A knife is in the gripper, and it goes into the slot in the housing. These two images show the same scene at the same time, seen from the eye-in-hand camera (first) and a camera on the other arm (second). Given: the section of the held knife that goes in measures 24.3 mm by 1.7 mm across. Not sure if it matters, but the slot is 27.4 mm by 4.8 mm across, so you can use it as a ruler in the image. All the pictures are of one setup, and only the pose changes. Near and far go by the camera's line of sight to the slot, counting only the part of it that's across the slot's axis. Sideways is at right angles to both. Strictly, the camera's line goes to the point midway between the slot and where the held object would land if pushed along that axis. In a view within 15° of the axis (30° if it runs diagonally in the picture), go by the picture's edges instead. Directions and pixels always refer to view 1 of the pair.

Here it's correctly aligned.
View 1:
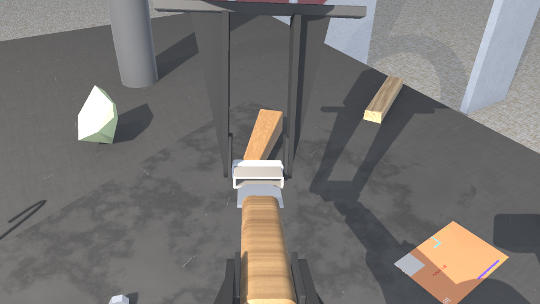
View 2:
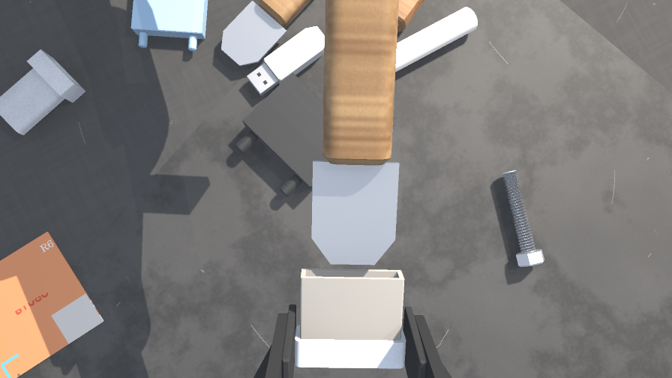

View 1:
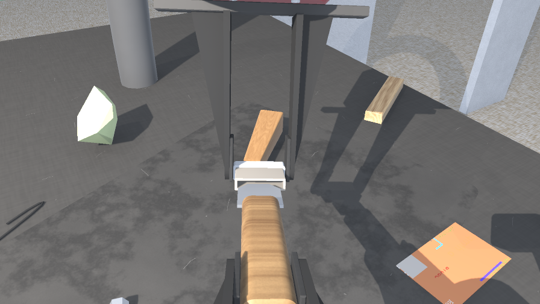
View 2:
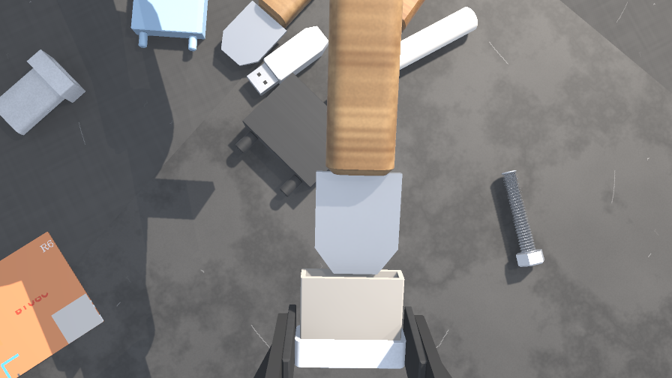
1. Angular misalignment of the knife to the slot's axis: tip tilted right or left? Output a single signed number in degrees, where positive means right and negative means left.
0
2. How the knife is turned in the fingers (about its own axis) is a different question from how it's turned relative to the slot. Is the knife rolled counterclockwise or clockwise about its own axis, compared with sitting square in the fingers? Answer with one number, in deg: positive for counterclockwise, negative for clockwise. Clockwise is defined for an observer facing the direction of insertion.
0
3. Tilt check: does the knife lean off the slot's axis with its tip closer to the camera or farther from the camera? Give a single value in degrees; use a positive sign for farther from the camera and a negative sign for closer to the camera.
0
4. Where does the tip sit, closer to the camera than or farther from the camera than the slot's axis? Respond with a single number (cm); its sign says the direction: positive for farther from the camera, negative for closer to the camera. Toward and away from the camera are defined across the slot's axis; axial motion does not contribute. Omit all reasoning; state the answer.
-0.01
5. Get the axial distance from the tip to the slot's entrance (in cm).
0.02

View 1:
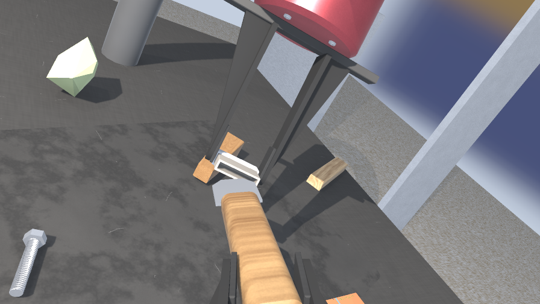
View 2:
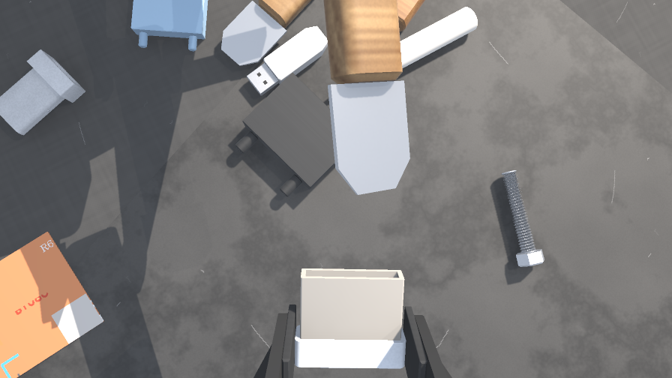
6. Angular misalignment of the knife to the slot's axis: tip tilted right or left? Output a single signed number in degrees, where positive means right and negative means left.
-3
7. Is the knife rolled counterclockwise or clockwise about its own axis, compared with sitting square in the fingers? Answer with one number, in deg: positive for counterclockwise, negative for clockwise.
1
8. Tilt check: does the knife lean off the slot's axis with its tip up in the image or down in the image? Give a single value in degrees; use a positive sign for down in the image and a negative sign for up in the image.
-8
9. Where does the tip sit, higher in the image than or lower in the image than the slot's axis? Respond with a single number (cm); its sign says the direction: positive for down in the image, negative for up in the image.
-0.34
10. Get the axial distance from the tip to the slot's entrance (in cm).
2.53

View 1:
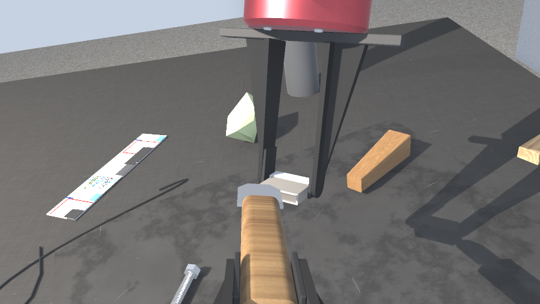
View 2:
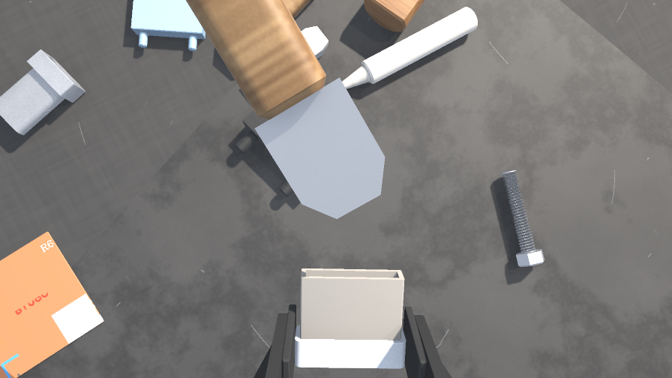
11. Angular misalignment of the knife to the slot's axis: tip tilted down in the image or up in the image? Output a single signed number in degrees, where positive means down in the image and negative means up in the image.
-20
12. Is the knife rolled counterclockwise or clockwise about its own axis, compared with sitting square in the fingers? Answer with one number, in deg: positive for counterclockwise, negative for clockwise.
-3
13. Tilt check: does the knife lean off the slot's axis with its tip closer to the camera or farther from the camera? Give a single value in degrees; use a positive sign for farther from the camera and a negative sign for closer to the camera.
25
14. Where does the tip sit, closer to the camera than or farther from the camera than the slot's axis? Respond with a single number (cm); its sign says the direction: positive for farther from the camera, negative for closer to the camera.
-0.99
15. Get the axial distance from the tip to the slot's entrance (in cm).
2.45
